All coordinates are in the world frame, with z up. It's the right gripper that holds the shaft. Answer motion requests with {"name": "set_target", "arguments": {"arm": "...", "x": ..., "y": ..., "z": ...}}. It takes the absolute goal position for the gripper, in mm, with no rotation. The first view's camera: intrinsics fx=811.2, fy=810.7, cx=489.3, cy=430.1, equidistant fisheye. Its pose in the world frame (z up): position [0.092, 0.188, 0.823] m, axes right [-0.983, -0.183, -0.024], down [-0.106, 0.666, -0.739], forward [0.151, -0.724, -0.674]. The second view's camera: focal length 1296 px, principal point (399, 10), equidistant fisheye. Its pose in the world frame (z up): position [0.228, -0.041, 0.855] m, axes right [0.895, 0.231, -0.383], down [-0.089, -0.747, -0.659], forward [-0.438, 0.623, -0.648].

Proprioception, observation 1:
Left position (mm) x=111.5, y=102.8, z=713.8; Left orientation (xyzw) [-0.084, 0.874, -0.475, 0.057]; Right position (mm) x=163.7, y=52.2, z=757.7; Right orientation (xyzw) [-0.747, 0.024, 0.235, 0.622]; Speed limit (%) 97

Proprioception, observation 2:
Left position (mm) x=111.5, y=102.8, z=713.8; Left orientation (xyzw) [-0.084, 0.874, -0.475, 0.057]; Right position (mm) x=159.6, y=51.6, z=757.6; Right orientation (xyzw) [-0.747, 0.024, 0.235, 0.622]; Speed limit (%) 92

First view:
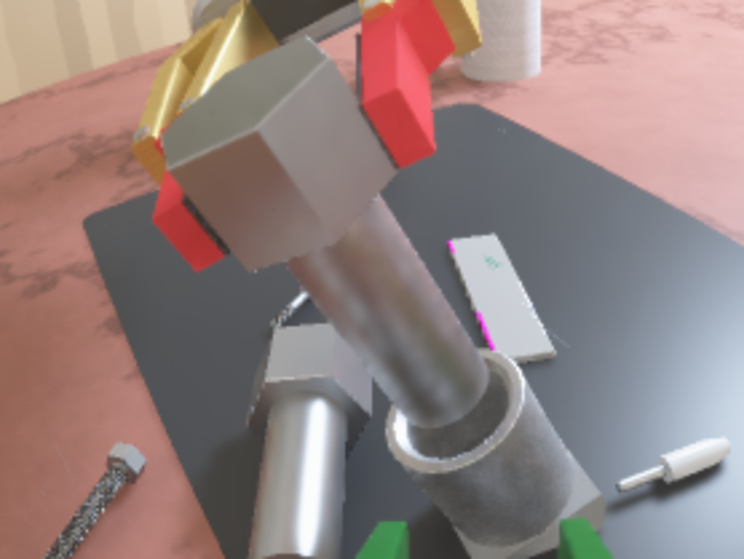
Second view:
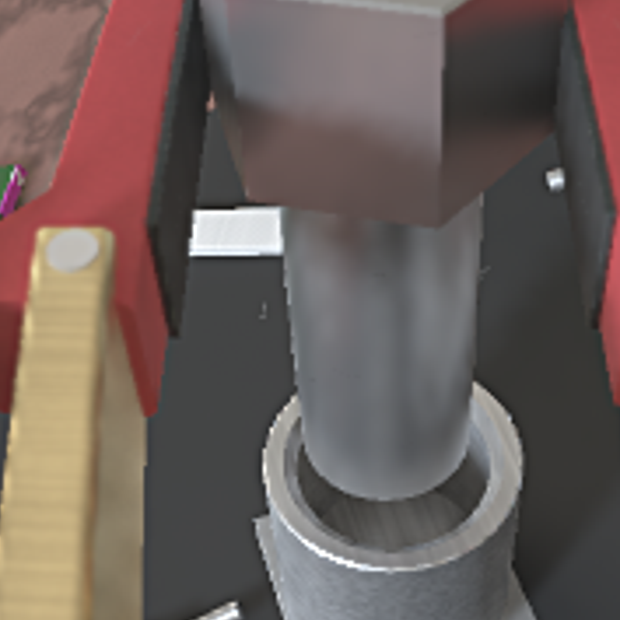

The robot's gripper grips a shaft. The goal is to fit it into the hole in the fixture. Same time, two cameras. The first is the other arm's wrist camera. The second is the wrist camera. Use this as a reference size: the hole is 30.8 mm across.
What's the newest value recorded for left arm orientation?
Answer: [-0.084, 0.874, -0.475, 0.057]
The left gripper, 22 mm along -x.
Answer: {"name": "set_target", "arguments": {"arm": "left", "x": 89.5, "y": 102.8, "z": 713.8}}
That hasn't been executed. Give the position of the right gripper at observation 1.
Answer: x=163.7, y=52.2, z=757.7
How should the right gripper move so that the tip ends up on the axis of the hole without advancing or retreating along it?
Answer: {"name": "set_target", "arguments": {"arm": "right", "x": 160.5, "y": 51.9, "z": 757.2}}
